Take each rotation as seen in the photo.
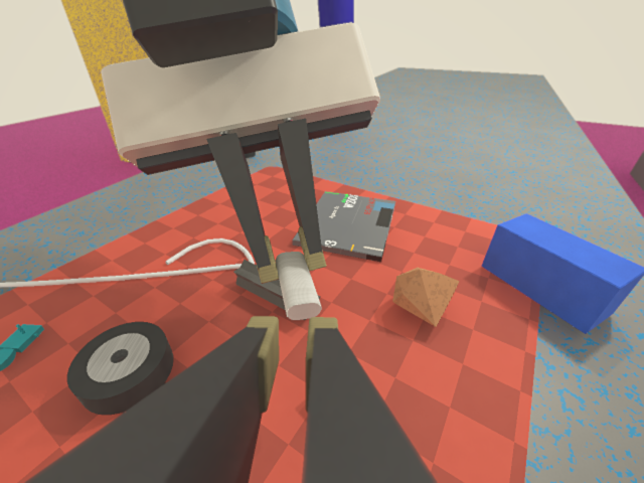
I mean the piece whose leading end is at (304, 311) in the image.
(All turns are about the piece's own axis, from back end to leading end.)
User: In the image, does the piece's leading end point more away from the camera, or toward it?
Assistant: Toward

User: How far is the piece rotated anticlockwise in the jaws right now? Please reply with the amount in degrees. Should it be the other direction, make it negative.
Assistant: -12
